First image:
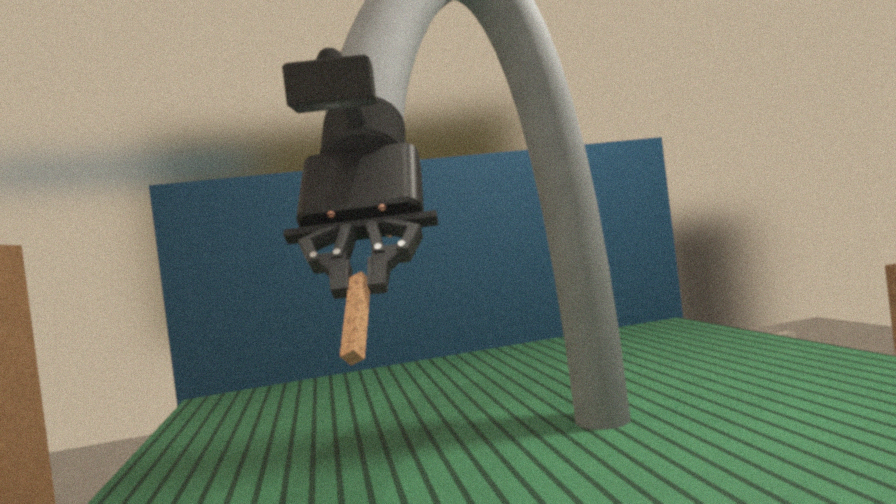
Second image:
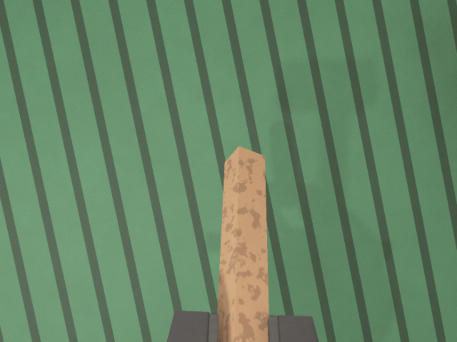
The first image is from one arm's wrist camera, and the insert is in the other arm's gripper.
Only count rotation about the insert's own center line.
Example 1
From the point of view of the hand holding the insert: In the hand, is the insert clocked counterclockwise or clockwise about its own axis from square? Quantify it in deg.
clockwise, 26.2 degrees
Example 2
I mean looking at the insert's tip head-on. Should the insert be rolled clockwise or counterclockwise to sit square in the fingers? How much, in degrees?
clockwise, 26.2 degrees
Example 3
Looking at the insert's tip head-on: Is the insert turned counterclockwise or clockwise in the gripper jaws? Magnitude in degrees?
counterclockwise, 26.2 degrees
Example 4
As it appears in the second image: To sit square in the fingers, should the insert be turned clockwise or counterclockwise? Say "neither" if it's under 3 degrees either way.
counterclockwise
